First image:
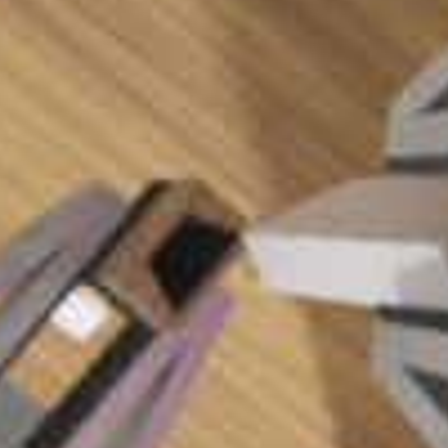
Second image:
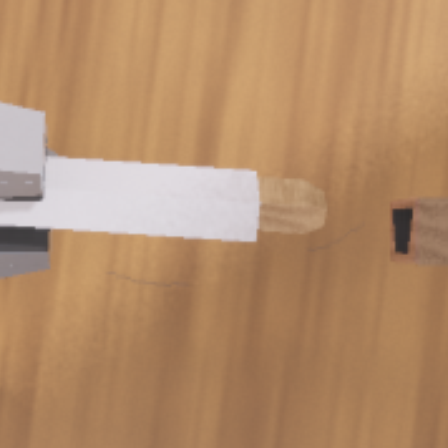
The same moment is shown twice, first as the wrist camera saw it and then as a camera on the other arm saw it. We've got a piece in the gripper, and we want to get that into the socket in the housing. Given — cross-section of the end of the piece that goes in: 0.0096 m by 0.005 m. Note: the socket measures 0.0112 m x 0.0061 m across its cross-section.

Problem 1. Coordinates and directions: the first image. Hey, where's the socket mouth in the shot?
[188, 256]
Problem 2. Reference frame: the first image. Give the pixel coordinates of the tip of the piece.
[273, 232]
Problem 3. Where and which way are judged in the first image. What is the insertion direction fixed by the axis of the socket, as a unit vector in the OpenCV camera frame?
[-0.08, -0.08, 0.99]
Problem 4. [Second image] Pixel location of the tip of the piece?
[323, 210]
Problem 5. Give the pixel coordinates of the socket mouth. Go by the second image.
[402, 231]
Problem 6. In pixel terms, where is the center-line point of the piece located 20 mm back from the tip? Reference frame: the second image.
[181, 200]
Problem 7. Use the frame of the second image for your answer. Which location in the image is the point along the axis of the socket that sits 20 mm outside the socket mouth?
[255, 230]
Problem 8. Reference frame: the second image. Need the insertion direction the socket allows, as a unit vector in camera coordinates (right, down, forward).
[1.00, 0.00, 0.05]
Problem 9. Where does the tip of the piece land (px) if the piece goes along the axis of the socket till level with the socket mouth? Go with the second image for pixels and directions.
[391, 210]
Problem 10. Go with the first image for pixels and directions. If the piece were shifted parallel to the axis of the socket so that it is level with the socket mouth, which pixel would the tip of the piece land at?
[245, 230]
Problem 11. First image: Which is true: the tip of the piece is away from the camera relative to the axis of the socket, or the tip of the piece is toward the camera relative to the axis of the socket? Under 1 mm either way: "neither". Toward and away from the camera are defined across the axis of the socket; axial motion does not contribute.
Away
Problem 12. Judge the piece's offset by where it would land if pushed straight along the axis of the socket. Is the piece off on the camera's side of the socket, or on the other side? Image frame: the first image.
the other side
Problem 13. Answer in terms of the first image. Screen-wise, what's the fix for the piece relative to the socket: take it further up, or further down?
Take it further down on the screen.
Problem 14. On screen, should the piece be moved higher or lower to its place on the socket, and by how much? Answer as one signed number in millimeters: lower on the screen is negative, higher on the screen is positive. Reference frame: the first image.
-3.0 mm
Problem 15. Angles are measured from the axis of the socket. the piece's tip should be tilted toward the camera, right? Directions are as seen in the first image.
no
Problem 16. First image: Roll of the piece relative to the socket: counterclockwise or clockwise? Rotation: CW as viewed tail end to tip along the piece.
Clockwise
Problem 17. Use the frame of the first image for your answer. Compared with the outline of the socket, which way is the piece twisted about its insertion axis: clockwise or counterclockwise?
It's twisted clockwise.
